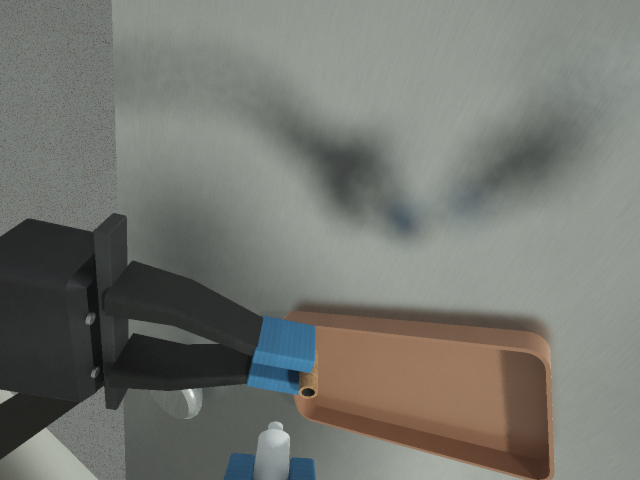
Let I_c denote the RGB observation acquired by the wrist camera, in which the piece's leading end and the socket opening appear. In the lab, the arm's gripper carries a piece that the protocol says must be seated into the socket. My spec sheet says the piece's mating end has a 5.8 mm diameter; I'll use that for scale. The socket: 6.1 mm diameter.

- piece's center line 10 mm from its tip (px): (273, 451)
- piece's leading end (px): (275, 426)
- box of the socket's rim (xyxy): [301, 388, 314, 396]
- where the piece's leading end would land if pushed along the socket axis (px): (281, 377)
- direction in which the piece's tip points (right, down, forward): [-0.01, -0.49, 0.87]
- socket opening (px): (308, 392)
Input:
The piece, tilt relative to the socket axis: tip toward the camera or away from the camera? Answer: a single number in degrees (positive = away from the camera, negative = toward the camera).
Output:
+2
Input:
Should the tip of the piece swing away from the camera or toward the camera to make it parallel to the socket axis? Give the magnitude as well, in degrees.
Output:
toward, 2°
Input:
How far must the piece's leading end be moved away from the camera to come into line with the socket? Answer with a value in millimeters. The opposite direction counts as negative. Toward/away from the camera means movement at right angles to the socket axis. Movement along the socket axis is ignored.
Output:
+9.1
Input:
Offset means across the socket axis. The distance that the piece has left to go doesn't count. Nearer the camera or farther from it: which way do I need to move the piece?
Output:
Farther from it.
